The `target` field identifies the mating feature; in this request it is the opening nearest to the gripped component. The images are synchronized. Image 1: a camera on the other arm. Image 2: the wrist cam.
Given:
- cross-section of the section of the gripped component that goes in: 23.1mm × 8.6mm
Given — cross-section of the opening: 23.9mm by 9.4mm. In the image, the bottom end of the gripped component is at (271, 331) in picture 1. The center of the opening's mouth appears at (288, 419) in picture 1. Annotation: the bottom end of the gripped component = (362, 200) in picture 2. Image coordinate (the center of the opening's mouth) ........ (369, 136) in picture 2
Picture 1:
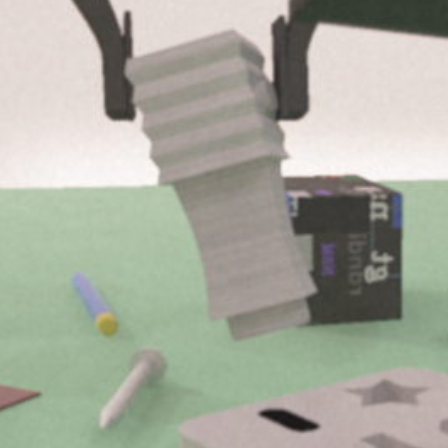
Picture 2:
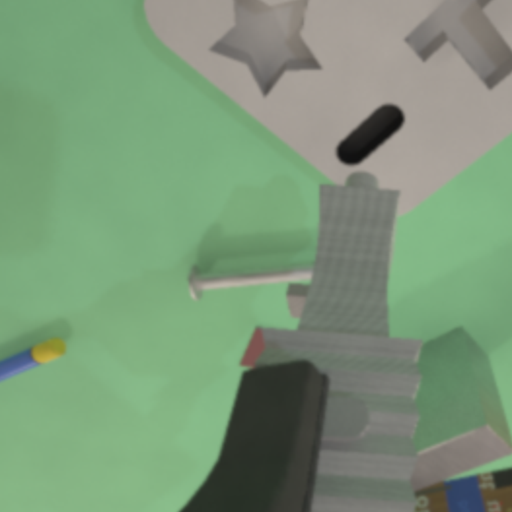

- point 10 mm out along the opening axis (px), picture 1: (287, 386)
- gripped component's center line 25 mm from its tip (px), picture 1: (247, 245)
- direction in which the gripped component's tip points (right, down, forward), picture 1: [0.26, 0.96, 0.09]
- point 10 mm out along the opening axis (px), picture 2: (372, 154)
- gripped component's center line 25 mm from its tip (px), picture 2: (353, 282)
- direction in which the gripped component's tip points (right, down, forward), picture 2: [0.06, -0.86, 0.50]
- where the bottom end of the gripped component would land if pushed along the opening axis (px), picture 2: (357, 151)
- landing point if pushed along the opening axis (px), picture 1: (273, 415)
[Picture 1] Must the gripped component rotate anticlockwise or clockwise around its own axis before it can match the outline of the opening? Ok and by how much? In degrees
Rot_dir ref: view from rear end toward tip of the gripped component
45° clockwise
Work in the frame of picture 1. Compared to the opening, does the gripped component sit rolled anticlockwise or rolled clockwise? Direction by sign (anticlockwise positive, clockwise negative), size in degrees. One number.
45
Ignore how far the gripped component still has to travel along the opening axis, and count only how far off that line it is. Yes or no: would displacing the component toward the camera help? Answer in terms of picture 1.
Yes
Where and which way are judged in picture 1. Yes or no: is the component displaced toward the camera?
No
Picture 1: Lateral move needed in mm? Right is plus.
4.1 mm
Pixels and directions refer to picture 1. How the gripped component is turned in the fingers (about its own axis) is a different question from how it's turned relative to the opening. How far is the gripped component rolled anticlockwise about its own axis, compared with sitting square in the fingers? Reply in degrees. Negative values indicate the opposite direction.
-21
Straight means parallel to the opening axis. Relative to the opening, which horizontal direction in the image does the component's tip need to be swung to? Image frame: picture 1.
Left
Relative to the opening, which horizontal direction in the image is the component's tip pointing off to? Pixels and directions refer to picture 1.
Right
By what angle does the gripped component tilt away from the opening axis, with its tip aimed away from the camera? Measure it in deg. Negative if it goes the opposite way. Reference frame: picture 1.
-11
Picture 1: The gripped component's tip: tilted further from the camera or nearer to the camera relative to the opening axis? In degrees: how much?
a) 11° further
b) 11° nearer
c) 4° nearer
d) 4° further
b
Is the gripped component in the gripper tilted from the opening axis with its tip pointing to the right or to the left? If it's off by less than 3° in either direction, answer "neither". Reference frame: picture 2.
right
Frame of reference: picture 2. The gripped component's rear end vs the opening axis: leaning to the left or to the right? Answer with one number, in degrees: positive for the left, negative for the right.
10
